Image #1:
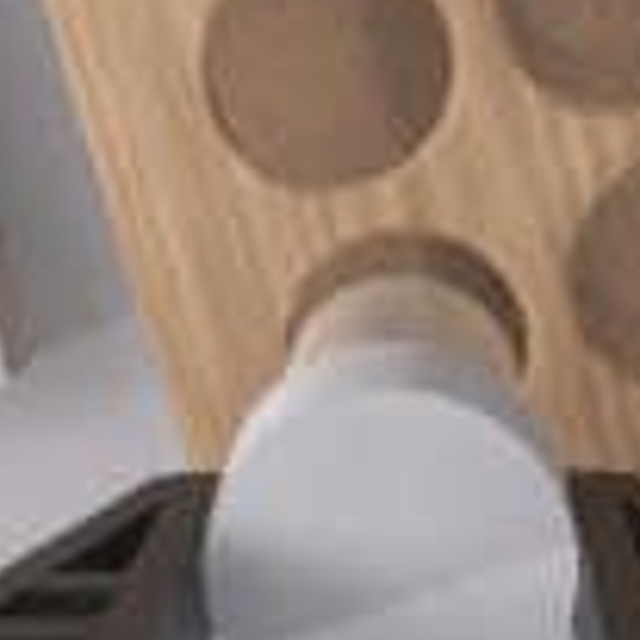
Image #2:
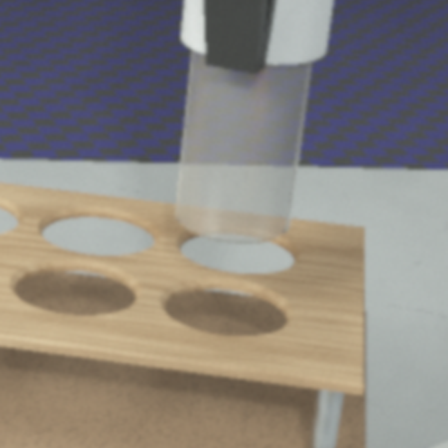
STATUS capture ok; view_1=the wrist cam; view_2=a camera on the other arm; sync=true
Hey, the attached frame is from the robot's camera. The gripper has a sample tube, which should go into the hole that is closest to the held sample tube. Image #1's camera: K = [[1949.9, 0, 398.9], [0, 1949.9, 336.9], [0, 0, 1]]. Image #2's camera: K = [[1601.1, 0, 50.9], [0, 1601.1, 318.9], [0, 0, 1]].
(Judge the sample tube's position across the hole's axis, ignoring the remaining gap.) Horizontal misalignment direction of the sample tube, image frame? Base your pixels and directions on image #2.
left
